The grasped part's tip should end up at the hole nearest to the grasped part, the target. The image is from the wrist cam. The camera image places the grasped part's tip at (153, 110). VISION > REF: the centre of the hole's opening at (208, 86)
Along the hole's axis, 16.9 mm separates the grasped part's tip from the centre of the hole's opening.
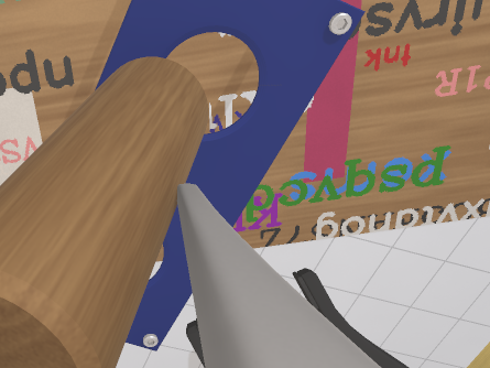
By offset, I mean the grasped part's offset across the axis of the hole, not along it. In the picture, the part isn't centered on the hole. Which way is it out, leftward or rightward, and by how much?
Leftward, 19.2 mm
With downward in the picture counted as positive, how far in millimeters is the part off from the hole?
+2.2 mm
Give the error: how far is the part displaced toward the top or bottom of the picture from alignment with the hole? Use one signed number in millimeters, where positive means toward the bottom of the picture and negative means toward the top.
+2.2 mm
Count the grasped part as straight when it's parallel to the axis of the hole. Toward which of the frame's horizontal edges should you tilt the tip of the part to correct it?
Toward the bottom edge
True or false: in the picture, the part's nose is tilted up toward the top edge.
True
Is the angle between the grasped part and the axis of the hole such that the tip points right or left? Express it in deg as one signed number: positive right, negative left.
20
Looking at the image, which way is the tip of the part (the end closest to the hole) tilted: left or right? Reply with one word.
right
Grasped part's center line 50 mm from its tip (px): (101, 190)
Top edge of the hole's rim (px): (215, 32)
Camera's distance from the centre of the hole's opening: 17.3 cm
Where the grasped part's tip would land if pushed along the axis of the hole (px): (146, 93)
